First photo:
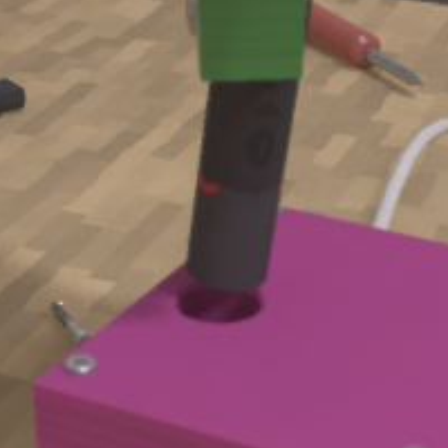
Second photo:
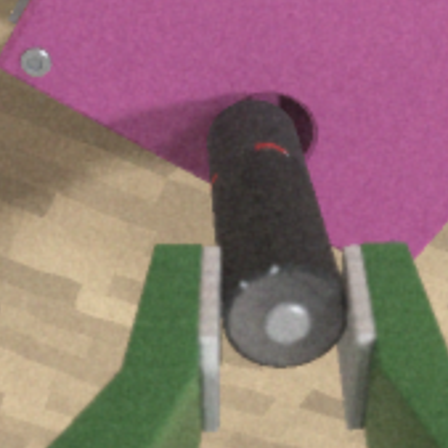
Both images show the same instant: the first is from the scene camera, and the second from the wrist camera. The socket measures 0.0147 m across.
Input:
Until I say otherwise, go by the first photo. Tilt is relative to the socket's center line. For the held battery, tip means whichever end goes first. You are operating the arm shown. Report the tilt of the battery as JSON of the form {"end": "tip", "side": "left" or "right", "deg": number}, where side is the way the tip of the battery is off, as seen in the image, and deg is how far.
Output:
{"end": "tip", "side": "left", "deg": 7}
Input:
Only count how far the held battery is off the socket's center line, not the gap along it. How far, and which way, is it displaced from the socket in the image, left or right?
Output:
1 mm right
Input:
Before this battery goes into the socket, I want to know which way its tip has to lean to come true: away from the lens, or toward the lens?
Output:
Toward the lens
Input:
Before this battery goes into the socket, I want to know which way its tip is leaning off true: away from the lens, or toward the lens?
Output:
Away from the lens
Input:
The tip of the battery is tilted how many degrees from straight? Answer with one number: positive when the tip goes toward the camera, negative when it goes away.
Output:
-3°
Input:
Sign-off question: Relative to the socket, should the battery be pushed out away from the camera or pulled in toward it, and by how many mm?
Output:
In toward the camera, 3 mm
